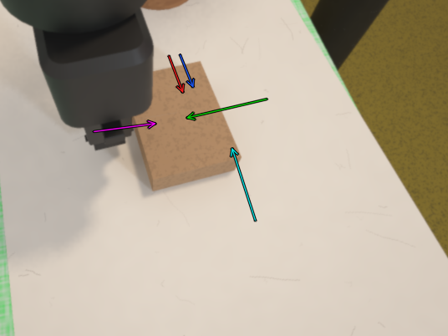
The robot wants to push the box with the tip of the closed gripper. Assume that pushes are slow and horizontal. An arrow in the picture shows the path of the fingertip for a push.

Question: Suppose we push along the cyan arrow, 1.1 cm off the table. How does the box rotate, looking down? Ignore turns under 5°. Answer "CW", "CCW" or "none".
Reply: CCW
